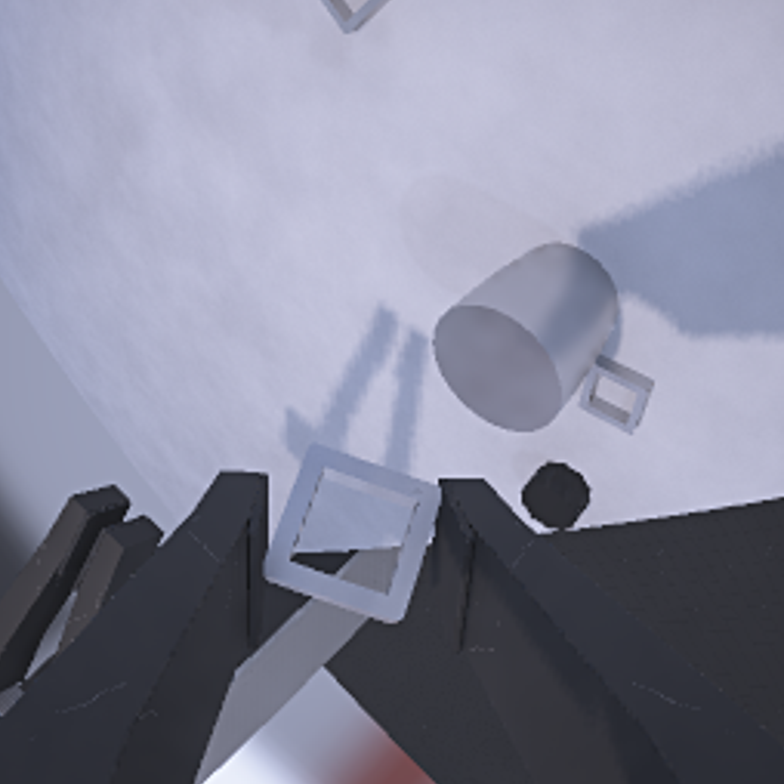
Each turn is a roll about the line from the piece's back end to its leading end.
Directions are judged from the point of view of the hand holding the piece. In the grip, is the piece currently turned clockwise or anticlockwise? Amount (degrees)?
Clockwise, 18°
